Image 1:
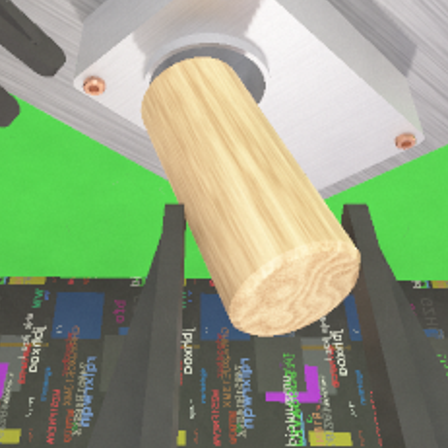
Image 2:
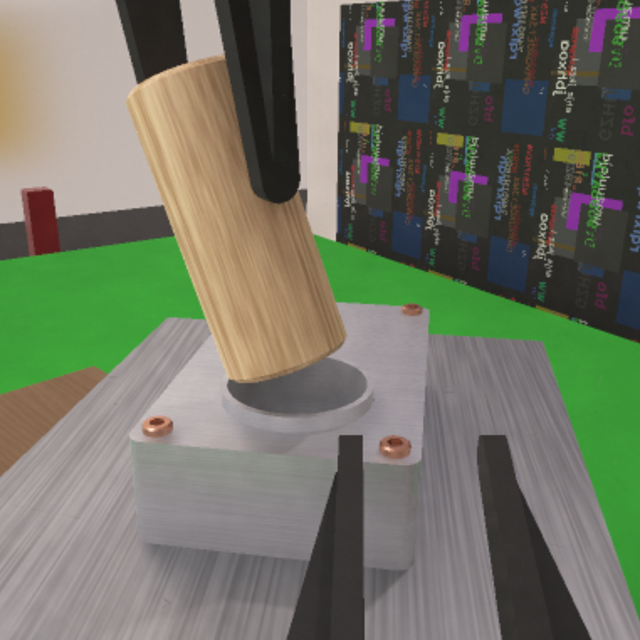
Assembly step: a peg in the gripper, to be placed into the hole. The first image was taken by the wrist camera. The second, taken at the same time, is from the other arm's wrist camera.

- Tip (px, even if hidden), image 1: (189, 99)
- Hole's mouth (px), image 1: (207, 89)
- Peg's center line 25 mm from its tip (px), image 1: (224, 160)
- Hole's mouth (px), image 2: (297, 381)
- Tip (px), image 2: (289, 360)
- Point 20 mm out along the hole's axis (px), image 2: (297, 301)
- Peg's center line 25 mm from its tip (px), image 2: (251, 254)
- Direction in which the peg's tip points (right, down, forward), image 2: [0.32, 0.93, 0.18]
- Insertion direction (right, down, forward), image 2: [-0.01, 0.94, 0.35]
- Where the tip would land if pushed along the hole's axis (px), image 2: (289, 395)
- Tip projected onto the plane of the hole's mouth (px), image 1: (189, 75)
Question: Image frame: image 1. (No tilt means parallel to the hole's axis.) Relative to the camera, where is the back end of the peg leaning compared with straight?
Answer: Toward the camera
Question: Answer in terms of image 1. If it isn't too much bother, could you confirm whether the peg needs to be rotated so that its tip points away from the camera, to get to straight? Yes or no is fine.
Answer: No
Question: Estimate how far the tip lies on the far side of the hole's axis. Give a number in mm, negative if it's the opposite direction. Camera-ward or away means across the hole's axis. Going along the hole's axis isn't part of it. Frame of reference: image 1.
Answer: -5.8
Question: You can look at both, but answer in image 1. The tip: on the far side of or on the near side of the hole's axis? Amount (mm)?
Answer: 5.8 mm to the near side
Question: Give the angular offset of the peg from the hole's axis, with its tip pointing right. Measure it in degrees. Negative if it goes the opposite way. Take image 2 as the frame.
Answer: 19
